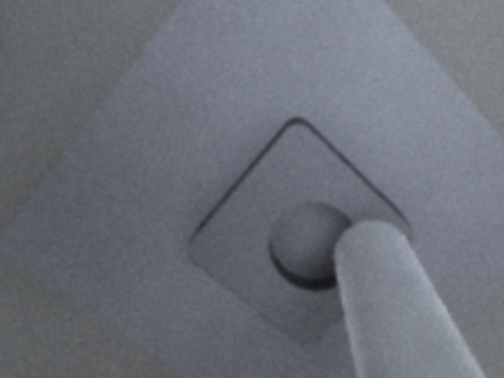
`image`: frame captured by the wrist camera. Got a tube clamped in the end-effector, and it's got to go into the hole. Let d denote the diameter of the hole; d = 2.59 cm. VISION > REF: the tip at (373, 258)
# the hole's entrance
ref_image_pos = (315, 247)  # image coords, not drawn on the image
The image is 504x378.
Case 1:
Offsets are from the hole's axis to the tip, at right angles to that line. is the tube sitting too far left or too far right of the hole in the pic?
too far right

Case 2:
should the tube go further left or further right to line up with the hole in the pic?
further left

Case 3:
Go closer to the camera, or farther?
Closer.

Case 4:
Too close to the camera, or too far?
Too far.
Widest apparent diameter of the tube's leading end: 76 px
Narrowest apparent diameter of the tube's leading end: 75 px
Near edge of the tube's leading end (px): (364, 221)
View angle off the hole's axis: 15.0°
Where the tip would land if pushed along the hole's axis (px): (370, 252)
